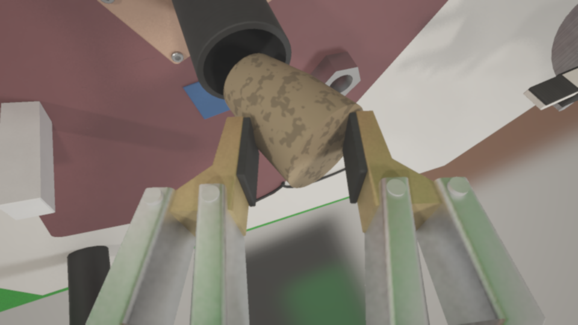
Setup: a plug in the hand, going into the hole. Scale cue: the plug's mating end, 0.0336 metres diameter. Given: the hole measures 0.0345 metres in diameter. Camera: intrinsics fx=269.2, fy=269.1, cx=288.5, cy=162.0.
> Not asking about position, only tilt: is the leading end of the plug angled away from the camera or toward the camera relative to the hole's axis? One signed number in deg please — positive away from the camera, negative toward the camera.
5
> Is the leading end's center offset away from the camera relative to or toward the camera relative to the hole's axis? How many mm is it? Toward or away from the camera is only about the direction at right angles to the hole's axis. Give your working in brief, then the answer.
Leading end at (251, 84), hole at (246, 67)
Gap along the axis ≈ 4.8 mm
Pushed straight in, it lands at (247, 76)
Its miss has a component of 8.7 px away from the camera
Scale that way ≈ 1.77 px/mm
Offset = 8.7 / 1.77 = 4.9 mm
Answer: 4.9 mm away
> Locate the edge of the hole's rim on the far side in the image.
(257, 92)
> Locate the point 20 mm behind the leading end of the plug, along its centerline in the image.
(282, 110)
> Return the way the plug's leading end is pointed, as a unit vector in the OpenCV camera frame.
[-0.65, -0.63, 0.43]
